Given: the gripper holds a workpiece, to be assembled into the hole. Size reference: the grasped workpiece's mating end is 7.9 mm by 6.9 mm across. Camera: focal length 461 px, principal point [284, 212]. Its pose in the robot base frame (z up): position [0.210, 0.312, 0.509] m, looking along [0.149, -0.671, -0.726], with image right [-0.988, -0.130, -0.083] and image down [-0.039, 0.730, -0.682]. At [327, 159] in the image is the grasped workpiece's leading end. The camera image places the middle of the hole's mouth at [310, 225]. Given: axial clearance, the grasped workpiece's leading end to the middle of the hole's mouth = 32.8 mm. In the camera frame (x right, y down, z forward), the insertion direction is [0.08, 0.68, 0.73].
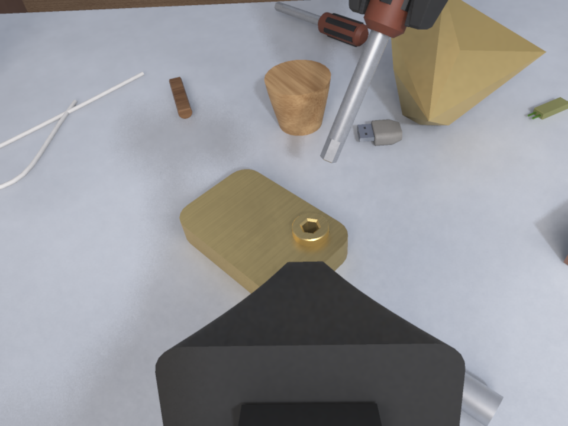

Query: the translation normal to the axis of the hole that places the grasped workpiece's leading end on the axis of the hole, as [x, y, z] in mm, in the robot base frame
[8.2, 10.5, 0.0]
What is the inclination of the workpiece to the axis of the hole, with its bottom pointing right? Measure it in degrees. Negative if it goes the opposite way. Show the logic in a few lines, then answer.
Bottom at [327, 159]
50 mm back along its center line: [374, 47]
If it were straight, that would be at [326, 54]
The difference has a component of 52.8 px right
At about 2.64 px/mm, that's 52.8 / 2.64 = 20.0 mm
Its rear end leans asin(20.0 / 50) = 24° that way, so its bottom points left
=> -24
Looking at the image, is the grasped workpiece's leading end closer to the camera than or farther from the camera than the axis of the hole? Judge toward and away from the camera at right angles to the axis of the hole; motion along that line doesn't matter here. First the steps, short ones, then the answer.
Bottom at [327, 159], hole at [310, 225]
Gap along the axis ≈ 32.8 mm
Pushed straight in, it lands at [328, 210]
Its miss has a component of 14.4 px farther from the camera
Scale that way ≈ 1.51 px/mm
Offset = 14.4 / 1.51 = 9.5 mm
=> Farther
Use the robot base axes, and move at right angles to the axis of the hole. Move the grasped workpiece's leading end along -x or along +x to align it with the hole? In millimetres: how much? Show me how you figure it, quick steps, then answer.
Move right ≈ -9.3 mm, along [-0.99, -0.11, 0.00]
Move farther from the camera ≈ -9.5 mm, along [0.11, -0.99, 0.00]
x: -9.3 × -0.99 + -9.5 × 0.11 = 8.2 mm
=> 8.2 mm +x
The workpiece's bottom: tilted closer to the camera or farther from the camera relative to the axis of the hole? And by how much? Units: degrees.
24° closer
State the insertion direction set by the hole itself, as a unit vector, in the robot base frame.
[0.00, 0.00, -1.00]
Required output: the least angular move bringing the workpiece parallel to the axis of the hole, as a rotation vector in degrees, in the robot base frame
[-25, 22, 0]
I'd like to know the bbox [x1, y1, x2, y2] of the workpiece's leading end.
[321, 156, 334, 162]
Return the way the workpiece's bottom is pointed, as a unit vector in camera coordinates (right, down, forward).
[-0.34, 0.86, 0.39]
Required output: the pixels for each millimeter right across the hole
2.1
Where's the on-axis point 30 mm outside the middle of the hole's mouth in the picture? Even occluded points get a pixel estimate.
[307, 180]
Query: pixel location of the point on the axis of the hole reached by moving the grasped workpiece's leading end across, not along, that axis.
[307, 175]
